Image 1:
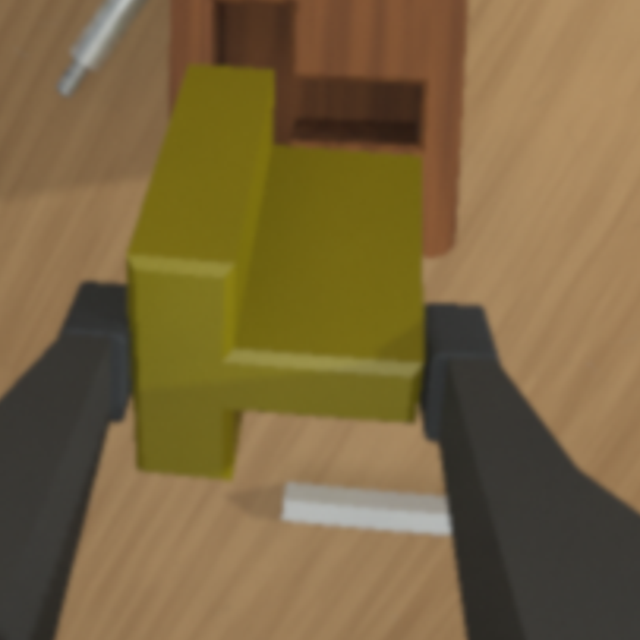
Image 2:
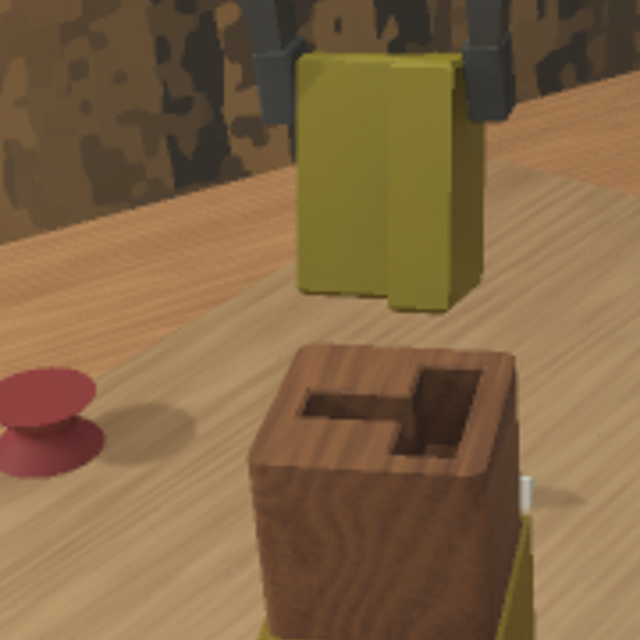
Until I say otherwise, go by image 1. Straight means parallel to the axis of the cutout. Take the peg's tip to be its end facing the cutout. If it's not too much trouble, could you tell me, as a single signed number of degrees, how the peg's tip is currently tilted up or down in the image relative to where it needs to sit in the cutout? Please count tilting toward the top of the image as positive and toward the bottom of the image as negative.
+18.1°

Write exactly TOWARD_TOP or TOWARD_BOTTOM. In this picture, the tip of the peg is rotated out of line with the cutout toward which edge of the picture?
TOWARD_TOP

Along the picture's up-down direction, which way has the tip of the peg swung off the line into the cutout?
Upward

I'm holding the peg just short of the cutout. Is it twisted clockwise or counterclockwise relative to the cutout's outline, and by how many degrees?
Clockwise, 2.0 degrees.

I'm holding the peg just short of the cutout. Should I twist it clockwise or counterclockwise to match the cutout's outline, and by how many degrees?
Counterclockwise, 2.0 degrees.

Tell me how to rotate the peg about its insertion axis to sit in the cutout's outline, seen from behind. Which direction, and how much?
Counterclockwise, 2.0 degrees

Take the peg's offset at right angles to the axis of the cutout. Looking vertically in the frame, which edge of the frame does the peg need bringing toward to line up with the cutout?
The top edge

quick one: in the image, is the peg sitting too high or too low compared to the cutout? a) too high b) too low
b

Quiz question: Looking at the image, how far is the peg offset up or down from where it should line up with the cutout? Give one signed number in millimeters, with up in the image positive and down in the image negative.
-5 mm
